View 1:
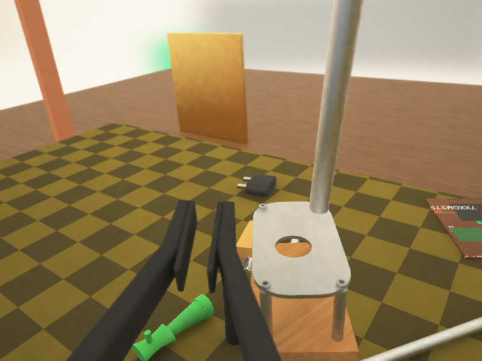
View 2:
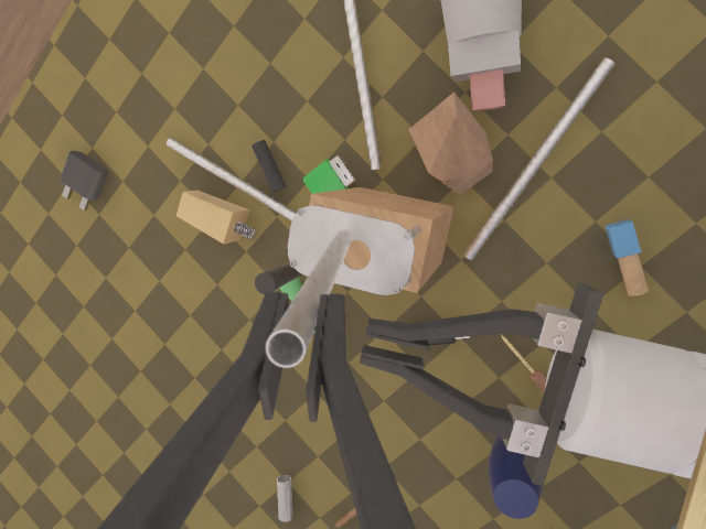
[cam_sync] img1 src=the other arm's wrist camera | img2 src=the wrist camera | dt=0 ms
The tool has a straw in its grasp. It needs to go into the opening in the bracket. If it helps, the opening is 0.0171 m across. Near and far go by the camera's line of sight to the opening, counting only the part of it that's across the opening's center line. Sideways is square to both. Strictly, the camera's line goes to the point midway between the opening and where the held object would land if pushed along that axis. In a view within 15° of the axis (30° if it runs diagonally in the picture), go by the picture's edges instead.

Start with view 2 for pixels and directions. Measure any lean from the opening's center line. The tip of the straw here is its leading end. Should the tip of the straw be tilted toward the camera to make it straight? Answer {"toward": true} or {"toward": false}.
{"toward": true}
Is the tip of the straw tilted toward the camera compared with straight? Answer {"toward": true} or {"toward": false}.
{"toward": false}
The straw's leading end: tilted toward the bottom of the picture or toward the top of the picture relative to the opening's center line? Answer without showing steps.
up
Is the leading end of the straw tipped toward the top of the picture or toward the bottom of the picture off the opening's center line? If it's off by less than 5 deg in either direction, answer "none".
up
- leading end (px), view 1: [318, 207]
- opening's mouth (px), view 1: [293, 246]
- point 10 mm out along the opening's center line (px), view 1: [293, 228]
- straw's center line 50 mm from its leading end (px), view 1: [332, 110]
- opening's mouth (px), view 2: [356, 255]
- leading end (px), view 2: [343, 237]
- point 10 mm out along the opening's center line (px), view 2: [350, 258]
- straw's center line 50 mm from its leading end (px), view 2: [334, 254]
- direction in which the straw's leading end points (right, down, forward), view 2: [0.06, -0.20, 0.98]
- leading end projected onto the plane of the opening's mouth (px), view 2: [353, 233]
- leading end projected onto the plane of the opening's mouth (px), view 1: [317, 241]
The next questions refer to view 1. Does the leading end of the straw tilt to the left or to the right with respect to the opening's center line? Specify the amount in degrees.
left, 4 deg
